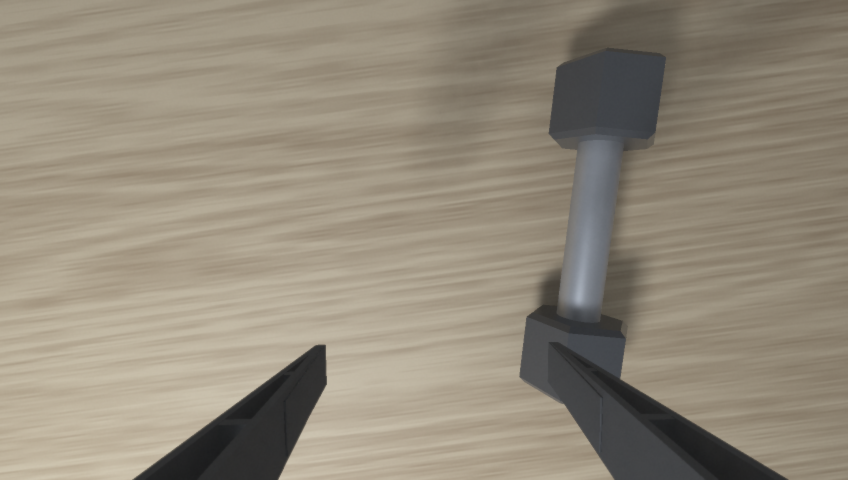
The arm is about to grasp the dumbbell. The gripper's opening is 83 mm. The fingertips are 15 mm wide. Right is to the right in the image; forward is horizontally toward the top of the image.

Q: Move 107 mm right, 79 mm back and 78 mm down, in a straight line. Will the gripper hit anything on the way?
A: No

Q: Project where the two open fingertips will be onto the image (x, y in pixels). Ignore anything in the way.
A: (542, 441) and (681, 439)
